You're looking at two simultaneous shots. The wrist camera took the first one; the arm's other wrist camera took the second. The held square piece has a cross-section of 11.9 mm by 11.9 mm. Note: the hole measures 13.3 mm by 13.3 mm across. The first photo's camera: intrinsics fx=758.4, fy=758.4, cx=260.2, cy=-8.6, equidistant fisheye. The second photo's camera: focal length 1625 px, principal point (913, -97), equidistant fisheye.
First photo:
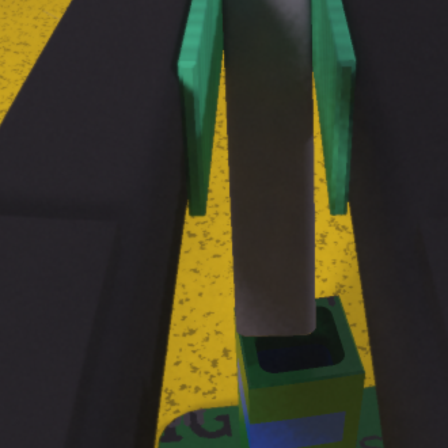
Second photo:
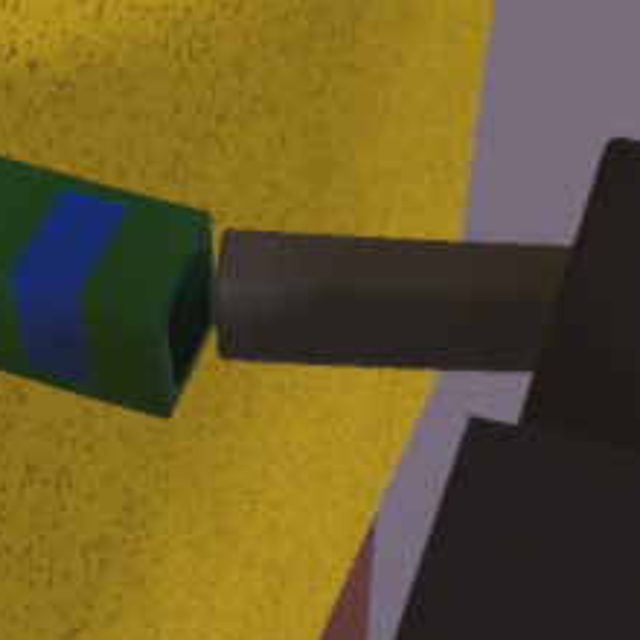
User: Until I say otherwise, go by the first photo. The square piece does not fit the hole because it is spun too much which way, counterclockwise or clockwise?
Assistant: clockwise
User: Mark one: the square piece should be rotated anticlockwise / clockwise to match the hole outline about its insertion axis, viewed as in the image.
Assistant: anticlockwise
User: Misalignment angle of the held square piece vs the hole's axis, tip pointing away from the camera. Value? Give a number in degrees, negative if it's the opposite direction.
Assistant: -16
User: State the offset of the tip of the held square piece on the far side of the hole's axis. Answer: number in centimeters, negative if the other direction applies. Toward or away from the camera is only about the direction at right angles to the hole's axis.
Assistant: 0.14
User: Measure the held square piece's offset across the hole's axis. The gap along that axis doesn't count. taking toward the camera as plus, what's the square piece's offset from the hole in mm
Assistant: -1.4 mm
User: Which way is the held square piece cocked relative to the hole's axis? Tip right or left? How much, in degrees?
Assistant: Right, 2°
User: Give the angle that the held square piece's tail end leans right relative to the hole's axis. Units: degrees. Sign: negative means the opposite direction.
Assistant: -2
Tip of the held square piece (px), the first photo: (275, 318)
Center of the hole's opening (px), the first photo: (296, 338)
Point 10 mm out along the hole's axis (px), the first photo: (298, 294)
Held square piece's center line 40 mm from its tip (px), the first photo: (268, 70)
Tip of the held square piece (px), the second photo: (219, 293)
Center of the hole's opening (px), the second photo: (190, 316)
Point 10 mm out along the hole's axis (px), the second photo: (269, 337)
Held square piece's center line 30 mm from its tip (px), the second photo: (472, 306)
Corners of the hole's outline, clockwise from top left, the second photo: (206, 238), (212, 317), (175, 395), (165, 316)
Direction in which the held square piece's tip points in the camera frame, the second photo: [-0.94, -0.07, -0.33]
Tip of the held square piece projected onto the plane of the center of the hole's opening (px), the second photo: (194, 287)
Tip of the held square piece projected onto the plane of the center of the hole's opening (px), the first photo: (275, 331)
